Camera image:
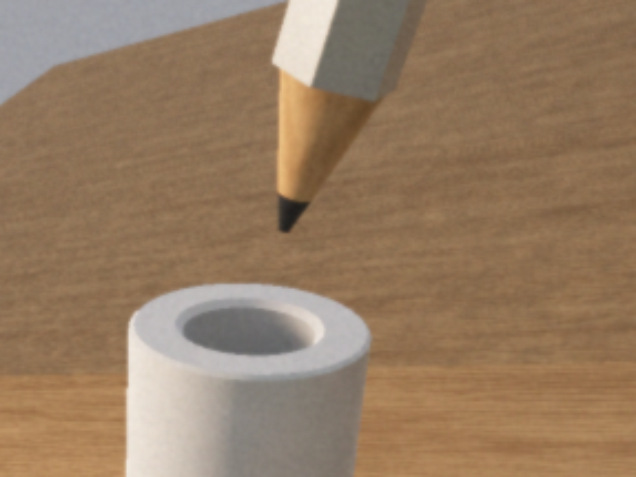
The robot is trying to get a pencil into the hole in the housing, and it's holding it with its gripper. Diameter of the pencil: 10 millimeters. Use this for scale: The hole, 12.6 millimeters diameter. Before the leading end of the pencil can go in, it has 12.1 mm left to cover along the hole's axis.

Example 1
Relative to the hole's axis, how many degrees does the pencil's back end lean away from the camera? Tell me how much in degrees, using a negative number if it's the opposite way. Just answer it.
-4
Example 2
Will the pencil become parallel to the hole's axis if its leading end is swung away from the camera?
No
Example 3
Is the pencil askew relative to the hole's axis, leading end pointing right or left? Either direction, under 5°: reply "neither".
Left
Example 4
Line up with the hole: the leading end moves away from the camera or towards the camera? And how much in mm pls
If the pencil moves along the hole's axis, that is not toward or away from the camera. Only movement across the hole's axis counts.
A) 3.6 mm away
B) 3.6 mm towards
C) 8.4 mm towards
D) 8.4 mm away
D
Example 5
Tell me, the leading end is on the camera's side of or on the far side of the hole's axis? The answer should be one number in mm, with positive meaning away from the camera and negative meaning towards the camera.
-8.4
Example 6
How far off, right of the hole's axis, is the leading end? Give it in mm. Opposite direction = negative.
2.4
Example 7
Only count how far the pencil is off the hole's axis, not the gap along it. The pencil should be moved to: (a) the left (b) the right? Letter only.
a
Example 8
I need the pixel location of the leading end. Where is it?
(283, 230)
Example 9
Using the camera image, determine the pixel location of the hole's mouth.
(249, 325)
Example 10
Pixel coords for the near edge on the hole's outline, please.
(246, 352)
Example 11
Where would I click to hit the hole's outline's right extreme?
(316, 329)
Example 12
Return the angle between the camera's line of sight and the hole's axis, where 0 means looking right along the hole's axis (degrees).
68°
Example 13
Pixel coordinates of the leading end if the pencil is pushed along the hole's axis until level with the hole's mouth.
(272, 363)
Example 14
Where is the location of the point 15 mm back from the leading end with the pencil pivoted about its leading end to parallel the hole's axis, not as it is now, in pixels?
(299, 40)
